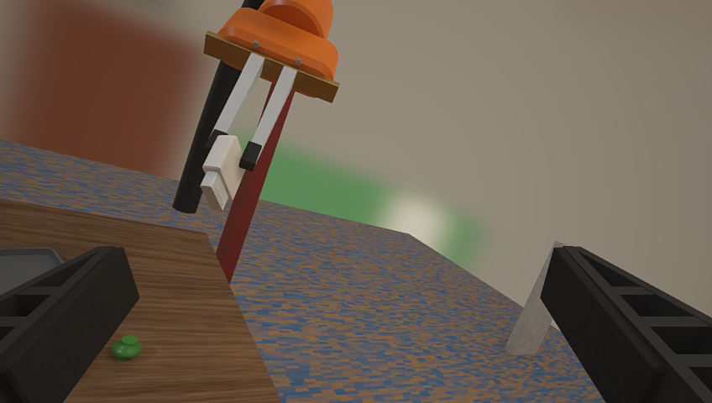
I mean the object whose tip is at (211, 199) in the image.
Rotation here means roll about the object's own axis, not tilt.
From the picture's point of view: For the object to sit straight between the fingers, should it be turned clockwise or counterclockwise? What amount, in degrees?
21° clockwise
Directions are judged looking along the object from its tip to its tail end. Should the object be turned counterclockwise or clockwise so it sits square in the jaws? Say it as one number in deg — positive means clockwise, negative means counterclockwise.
21
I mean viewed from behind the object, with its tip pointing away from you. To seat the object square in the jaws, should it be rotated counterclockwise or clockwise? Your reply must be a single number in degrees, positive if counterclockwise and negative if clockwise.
21
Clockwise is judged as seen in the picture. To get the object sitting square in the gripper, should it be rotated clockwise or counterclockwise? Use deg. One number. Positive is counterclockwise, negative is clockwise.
-21
